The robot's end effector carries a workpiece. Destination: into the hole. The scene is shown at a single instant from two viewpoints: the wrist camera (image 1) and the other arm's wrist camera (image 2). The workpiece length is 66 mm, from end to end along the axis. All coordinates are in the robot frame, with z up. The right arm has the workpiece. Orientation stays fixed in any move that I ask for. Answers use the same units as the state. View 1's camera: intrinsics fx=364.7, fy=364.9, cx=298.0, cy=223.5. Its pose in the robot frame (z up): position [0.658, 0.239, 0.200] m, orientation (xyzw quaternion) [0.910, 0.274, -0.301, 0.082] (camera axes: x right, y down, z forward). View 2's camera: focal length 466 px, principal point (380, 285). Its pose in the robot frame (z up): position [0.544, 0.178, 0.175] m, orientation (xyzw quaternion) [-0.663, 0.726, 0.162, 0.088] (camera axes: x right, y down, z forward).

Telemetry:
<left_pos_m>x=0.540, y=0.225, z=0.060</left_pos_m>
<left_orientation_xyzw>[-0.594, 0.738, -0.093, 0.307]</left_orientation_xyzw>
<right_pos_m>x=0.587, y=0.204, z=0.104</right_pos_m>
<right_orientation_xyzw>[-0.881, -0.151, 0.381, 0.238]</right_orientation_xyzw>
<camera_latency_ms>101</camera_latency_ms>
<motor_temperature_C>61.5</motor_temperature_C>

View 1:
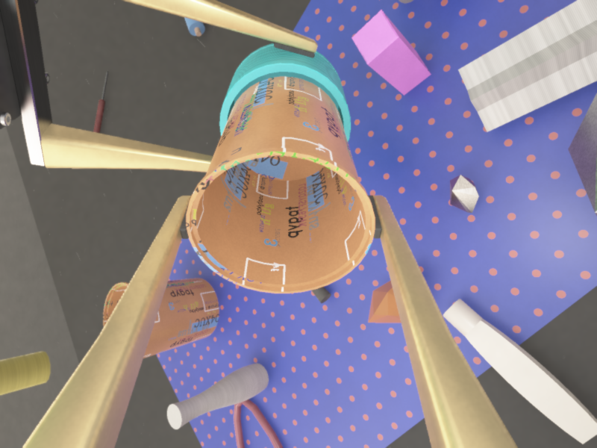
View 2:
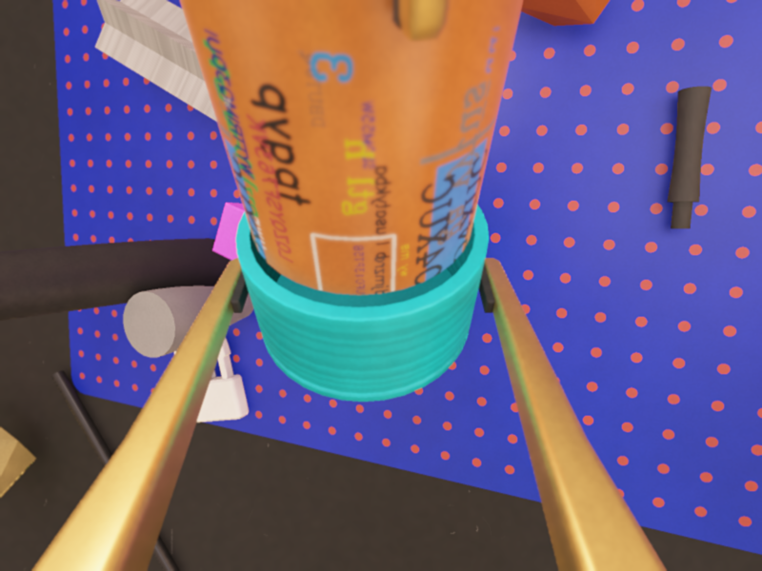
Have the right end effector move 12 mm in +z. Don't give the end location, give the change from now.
x=0.000, y=0.000, z=0.012
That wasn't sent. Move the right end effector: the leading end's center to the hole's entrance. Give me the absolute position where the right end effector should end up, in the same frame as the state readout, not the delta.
x=0.585, y=0.205, z=0.102
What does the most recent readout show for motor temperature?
61.5 C
